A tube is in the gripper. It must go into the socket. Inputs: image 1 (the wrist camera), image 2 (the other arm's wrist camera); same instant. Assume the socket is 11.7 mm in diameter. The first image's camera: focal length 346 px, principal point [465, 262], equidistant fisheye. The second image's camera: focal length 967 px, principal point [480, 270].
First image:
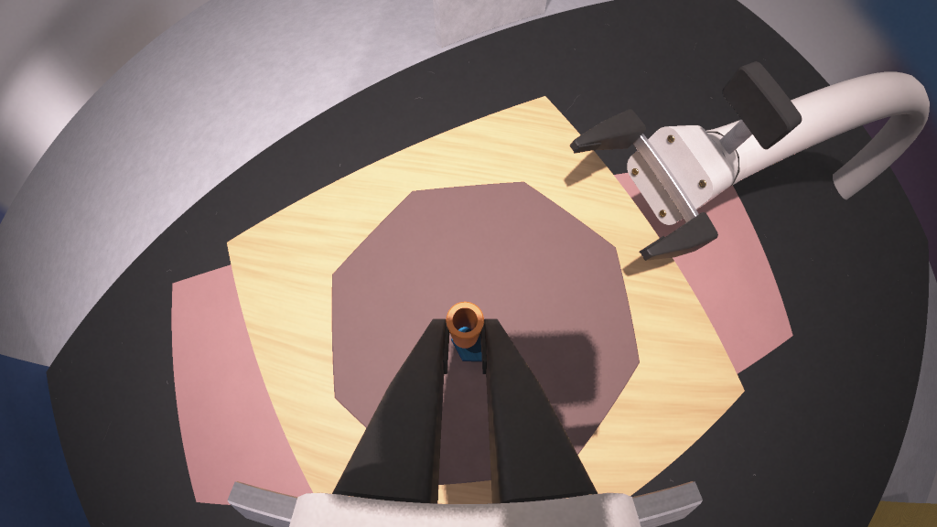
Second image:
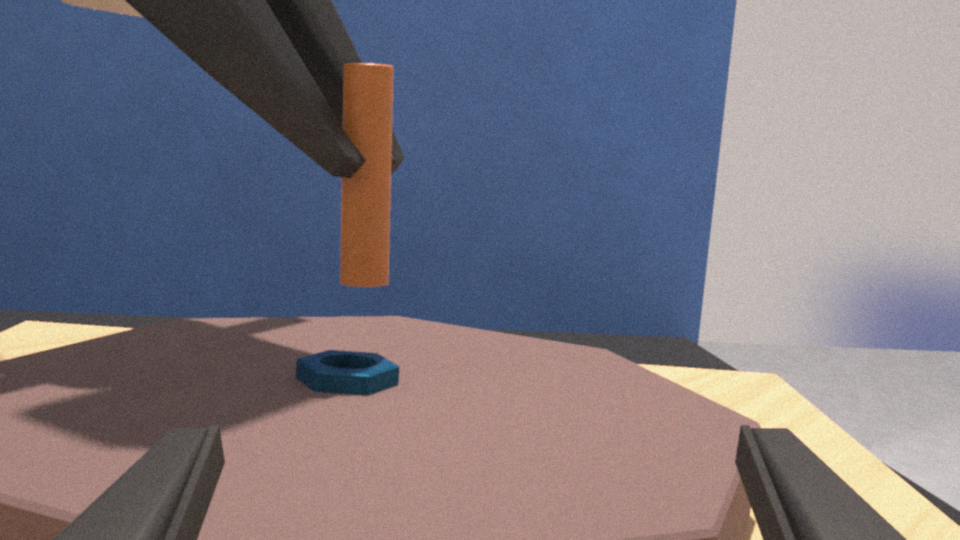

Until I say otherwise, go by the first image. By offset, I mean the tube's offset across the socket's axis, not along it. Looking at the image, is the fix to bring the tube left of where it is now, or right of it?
The fix is to bring it right.
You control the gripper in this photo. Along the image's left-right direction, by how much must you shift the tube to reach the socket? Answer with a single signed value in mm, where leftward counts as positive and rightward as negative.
-5 mm
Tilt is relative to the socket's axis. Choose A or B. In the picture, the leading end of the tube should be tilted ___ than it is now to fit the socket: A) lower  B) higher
A
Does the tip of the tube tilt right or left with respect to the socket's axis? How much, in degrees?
0.0°
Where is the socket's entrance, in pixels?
[475, 339]
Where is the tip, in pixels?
[465, 335]
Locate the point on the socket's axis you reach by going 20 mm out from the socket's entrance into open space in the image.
[477, 333]
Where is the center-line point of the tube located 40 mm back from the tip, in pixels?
[465, 322]
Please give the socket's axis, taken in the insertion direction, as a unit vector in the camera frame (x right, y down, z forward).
[0.00, 0.34, 0.94]
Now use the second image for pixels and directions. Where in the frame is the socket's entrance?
[348, 361]
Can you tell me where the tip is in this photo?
[364, 283]
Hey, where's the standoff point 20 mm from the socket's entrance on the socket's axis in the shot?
[353, 267]
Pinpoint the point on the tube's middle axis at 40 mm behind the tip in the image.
[368, 90]
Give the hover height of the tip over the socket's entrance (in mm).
16 mm
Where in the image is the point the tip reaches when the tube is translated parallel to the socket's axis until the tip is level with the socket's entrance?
[360, 357]
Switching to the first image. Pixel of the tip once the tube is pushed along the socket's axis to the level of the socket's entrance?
[465, 340]
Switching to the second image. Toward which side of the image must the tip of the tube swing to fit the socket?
Left
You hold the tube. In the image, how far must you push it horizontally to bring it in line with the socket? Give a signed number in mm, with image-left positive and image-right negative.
+2 mm
